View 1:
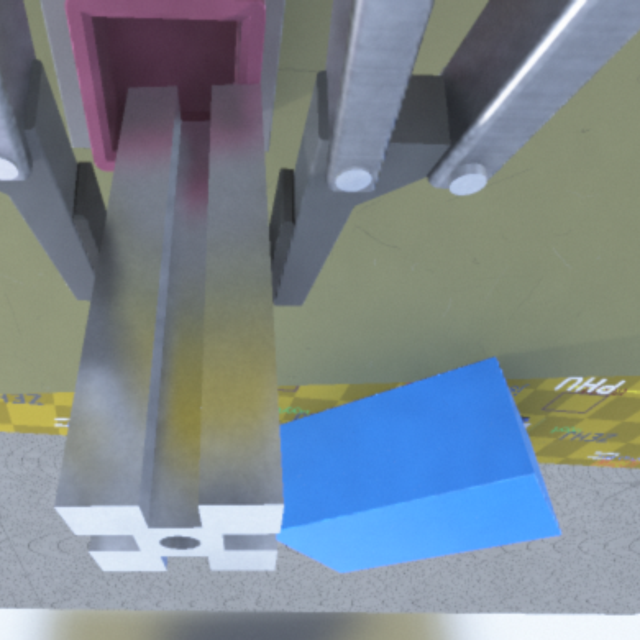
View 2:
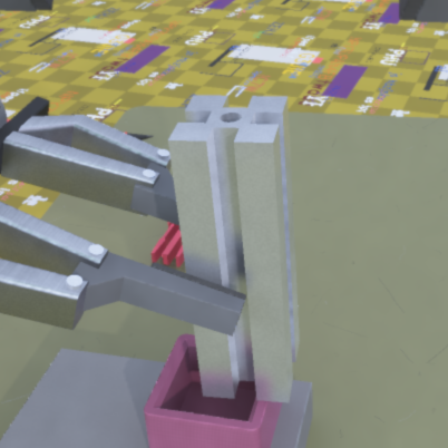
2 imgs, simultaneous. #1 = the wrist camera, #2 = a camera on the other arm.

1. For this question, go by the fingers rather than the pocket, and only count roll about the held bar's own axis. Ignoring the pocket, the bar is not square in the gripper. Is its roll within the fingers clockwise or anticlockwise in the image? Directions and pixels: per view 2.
Anticlockwise
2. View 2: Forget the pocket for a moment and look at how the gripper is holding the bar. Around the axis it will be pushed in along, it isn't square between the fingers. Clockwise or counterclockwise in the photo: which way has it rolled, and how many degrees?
counterclockwise, 3.8 degrees
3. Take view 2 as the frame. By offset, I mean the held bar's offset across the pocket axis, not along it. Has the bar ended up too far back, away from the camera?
Yes
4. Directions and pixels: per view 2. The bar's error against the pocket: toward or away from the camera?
Away
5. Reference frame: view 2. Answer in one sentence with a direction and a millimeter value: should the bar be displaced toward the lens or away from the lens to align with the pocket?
It should be displaced 2.5 mm toward the lens.
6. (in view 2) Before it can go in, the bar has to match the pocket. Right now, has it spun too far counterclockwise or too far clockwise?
counterclockwise
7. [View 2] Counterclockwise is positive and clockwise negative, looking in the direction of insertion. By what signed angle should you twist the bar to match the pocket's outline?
-3.8°
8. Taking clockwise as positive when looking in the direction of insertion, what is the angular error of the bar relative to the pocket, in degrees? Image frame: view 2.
-3.8°
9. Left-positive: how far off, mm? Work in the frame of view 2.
-13.4 mm
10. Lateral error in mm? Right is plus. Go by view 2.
13.4 mm
